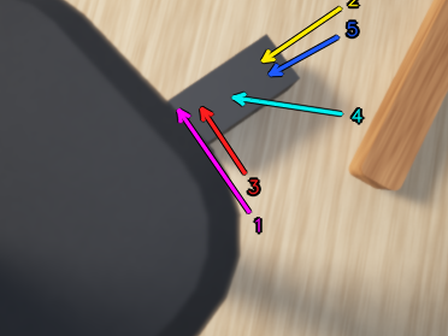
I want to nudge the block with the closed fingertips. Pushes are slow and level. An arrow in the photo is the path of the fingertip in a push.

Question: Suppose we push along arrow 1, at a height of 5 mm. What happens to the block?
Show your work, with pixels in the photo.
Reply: The push goes from [248, 211] to [179, 110].
In the photo, it goes mostly up.
The center of mass is at [230, 96].
The push's line passes left of the center of mass.
Pushing up, left of the center of mass, turns it clockwise.
Answer: It slides, and turns clockwise by about 50° (seen from above).
